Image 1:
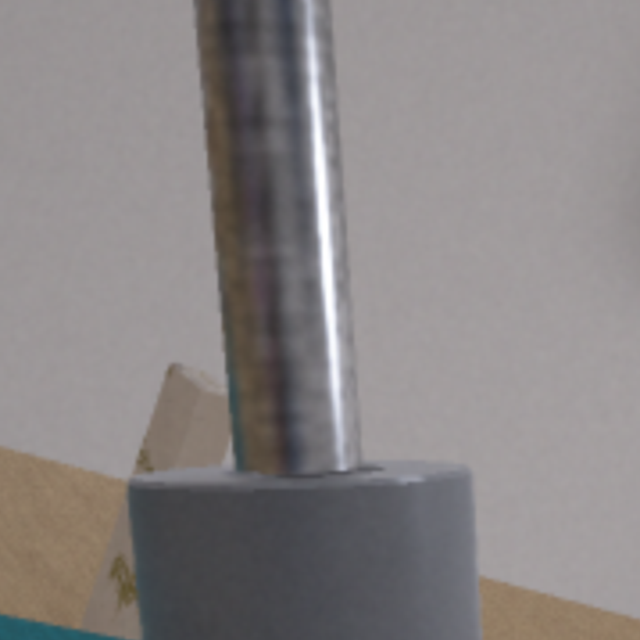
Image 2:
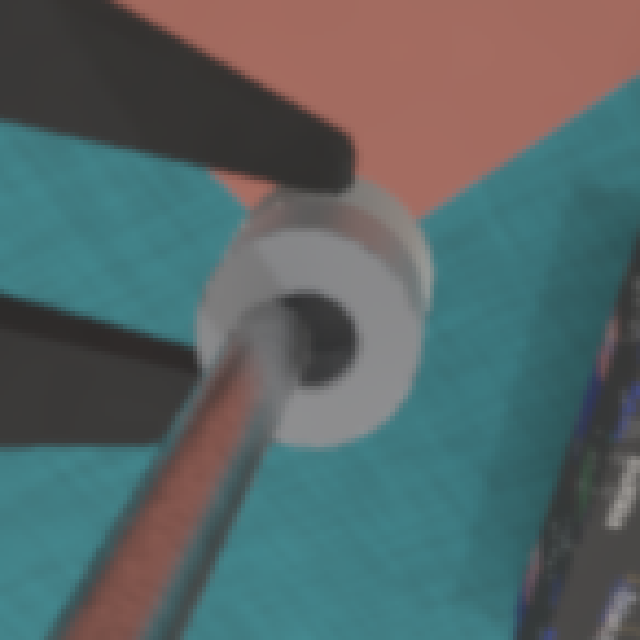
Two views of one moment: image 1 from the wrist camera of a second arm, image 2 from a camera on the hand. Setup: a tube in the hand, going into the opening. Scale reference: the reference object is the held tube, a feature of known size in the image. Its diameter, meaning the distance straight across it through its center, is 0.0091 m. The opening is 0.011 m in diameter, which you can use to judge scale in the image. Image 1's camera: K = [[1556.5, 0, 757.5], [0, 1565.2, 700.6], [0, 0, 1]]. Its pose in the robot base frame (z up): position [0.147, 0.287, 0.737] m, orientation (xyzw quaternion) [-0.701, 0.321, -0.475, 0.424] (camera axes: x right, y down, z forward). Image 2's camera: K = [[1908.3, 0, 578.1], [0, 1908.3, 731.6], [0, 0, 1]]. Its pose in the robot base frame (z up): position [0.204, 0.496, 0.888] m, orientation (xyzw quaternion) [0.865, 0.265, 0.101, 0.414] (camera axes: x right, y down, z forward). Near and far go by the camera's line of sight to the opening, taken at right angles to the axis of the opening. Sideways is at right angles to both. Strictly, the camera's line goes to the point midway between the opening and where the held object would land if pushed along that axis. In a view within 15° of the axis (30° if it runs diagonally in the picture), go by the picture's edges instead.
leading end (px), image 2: [271, 342]
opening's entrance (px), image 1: [304, 470]
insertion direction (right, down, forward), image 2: [-0.03, -0.45, 0.89]
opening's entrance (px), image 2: [307, 340]
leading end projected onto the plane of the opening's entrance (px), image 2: [271, 340]

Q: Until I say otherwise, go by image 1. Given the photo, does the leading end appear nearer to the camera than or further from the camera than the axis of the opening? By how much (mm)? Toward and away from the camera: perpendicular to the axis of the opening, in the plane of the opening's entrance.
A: nearer, 4.1 mm
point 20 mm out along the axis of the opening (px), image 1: [283, 195]
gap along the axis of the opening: 0.5 mm
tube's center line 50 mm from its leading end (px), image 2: [193, 490]

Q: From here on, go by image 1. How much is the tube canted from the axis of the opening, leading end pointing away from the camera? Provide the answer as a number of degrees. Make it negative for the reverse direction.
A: +1.5
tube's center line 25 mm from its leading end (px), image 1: [271, 106]
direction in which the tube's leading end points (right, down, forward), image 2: [0.00, -0.45, 0.89]
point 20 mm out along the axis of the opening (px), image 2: [289, 391]
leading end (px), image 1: [299, 467]
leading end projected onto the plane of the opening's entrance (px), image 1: [300, 474]

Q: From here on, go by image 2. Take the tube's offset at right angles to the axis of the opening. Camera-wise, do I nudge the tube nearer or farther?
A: nearer

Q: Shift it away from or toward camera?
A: Toward
